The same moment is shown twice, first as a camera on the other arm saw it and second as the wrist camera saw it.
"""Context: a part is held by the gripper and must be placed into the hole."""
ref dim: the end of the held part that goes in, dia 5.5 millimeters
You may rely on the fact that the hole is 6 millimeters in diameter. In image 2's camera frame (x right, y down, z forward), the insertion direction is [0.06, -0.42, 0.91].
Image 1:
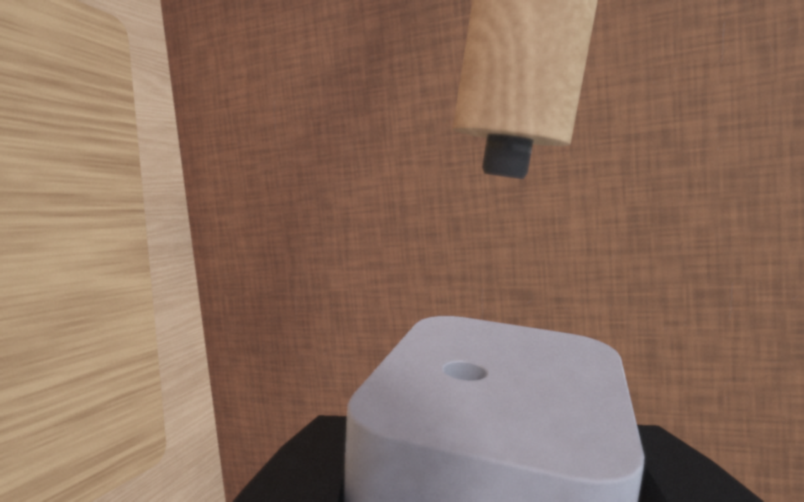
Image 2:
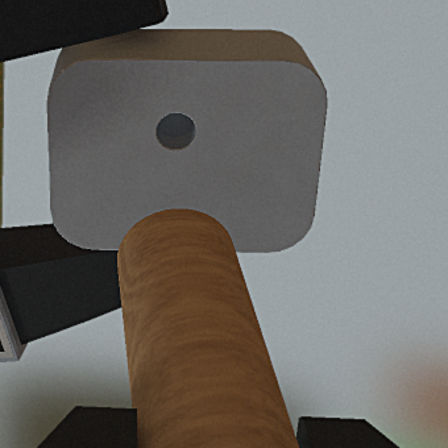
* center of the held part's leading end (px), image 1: [503, 176]
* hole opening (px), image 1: [465, 370]
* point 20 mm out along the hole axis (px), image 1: [477, 226]
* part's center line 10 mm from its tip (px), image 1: [517, 92]
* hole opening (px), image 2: [176, 131]
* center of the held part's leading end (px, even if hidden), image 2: [170, 236]
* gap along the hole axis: 2.68 cm
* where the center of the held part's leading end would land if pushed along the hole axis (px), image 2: [164, 148]
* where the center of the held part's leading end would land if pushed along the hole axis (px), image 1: [483, 379]
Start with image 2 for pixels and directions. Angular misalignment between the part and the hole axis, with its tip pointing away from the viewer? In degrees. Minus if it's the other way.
-4
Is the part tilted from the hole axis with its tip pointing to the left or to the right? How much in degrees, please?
4 degrees left
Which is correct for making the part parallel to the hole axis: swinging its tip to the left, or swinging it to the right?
right
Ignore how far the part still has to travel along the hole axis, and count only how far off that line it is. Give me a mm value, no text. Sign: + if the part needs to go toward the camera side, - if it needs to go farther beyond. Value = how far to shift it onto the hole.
2.6
